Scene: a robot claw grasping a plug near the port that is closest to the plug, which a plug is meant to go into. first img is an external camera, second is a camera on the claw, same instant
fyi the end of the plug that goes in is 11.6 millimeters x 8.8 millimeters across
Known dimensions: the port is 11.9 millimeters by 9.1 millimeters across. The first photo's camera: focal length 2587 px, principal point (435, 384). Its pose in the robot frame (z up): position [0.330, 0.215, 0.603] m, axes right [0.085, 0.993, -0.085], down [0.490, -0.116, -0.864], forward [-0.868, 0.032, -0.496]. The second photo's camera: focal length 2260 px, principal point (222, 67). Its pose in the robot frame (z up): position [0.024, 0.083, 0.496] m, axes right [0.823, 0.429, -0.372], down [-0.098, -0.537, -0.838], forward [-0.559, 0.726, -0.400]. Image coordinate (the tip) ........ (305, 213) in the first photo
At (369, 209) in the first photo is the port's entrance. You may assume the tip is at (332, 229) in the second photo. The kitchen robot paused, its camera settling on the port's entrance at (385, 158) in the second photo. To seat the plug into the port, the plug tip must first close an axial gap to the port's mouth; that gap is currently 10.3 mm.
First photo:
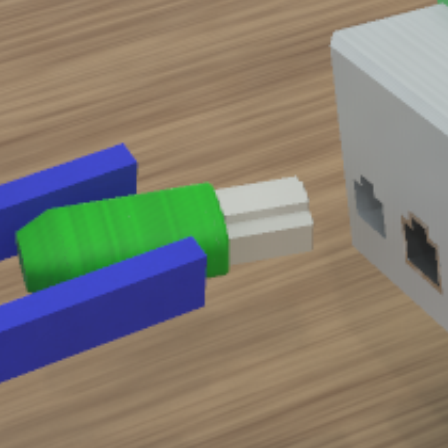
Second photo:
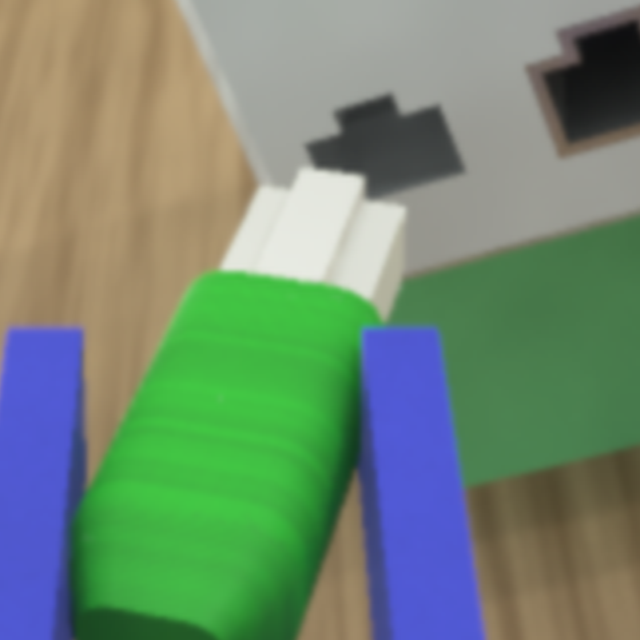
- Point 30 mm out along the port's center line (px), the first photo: (207, 255)
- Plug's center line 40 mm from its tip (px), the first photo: (74, 253)
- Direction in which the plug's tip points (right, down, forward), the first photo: [0.96, -0.18, 0.22]
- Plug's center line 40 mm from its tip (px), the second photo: (191, 563)
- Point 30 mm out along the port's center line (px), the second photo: (368, 369)
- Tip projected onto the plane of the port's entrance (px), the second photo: (339, 164)
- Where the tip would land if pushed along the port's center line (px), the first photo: (360, 197)
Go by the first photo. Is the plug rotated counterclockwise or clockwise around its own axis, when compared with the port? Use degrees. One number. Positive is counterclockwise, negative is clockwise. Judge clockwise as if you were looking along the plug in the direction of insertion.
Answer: -22
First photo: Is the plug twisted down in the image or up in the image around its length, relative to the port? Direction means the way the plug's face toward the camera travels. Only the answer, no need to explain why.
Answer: Down
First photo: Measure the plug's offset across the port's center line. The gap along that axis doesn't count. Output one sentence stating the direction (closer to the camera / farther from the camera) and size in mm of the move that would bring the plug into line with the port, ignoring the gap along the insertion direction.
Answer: Move it 3 mm closer to the camera.
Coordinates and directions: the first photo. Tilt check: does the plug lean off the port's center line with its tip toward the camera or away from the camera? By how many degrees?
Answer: Toward, 8°
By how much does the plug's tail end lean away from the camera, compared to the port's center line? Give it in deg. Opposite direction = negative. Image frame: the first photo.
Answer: +8
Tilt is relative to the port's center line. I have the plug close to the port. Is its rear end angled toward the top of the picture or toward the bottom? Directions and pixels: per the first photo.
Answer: Top
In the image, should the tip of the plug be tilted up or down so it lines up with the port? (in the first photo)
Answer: up
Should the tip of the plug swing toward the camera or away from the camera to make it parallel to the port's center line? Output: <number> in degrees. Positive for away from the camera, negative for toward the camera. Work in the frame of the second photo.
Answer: +2
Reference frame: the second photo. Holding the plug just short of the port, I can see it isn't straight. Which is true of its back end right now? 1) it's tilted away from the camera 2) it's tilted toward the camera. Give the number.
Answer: 1
